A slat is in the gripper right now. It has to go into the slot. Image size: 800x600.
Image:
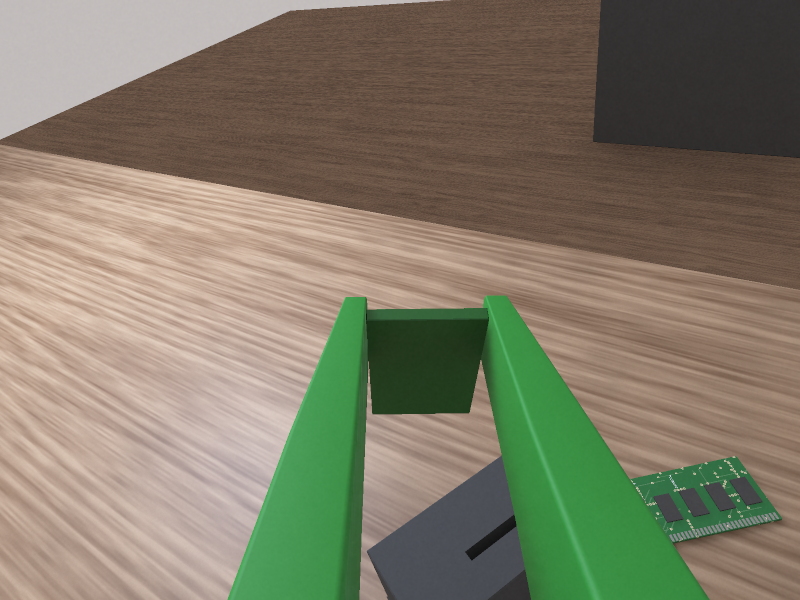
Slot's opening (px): [498, 532]
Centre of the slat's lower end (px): [420, 408]
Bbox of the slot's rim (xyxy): [464, 506, 531, 560]
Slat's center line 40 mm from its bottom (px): [426, 326]
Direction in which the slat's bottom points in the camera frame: [-0.01, 0.66, 0.75]
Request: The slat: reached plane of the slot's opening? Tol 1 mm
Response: No
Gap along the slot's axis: 75 mm
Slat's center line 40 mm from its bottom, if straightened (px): [396, 309]
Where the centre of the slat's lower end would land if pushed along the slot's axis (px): [449, 530]
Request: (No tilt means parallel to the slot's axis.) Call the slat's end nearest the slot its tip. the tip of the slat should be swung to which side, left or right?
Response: right
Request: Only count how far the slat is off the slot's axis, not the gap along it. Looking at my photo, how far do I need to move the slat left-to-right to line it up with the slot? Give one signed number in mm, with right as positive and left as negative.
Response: +18 mm
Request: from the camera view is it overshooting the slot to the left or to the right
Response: to the left
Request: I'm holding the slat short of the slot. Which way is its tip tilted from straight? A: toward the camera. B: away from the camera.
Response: B
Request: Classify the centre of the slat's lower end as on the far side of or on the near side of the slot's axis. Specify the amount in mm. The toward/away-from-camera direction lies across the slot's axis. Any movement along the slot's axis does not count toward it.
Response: Far side, 4 mm
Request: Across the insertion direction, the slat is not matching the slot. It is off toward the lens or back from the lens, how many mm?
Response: Back from the lens, 4 mm.
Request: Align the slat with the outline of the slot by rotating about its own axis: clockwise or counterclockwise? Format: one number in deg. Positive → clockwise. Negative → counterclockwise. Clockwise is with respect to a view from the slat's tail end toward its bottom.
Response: -32
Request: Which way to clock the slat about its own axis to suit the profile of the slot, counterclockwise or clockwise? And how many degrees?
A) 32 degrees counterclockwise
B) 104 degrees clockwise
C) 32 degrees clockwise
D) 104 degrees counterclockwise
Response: A
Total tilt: 14 degrees
